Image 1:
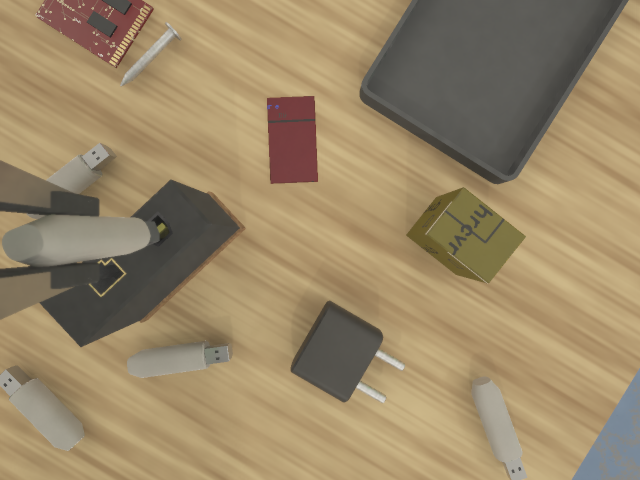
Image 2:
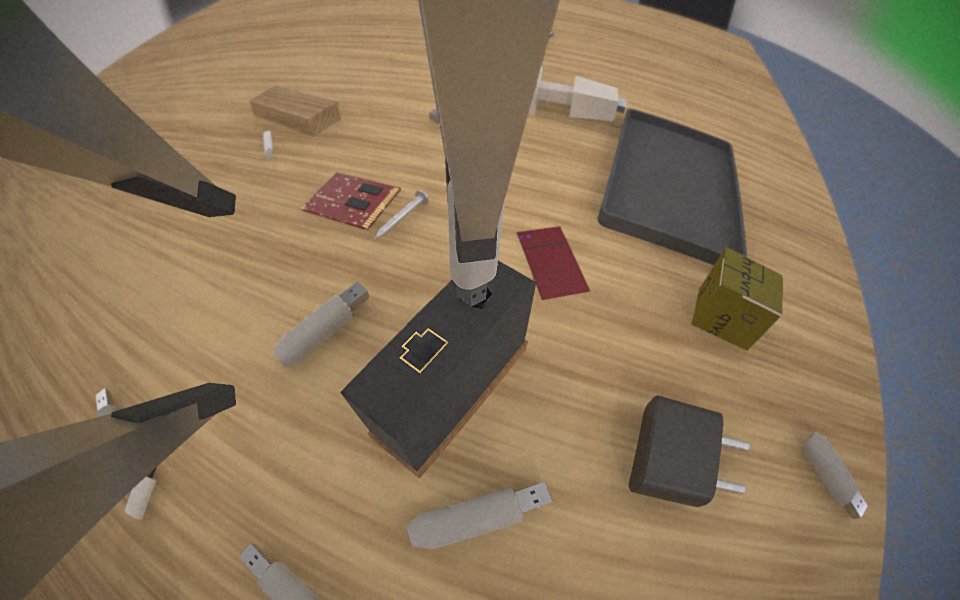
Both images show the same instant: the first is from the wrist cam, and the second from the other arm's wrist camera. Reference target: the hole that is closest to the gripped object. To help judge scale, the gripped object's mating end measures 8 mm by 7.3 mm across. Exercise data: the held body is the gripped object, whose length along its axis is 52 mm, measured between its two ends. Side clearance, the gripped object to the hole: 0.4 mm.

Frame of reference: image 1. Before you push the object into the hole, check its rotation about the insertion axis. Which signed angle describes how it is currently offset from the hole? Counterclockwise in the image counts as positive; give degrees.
-21°
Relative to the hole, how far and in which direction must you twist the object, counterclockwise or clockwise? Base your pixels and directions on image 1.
Twist it 21° counterclockwise.
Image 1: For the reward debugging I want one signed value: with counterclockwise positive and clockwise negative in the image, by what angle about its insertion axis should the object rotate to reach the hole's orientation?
21°
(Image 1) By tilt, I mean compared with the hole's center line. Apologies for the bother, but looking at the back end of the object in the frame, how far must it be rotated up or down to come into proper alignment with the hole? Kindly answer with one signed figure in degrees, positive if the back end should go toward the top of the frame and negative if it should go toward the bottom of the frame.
+3°
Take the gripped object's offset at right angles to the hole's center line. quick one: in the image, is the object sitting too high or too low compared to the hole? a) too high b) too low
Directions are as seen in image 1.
b
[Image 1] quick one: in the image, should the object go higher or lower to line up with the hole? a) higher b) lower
a
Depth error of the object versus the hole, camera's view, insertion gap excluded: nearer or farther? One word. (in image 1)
farther
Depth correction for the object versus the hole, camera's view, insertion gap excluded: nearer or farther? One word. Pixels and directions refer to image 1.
nearer
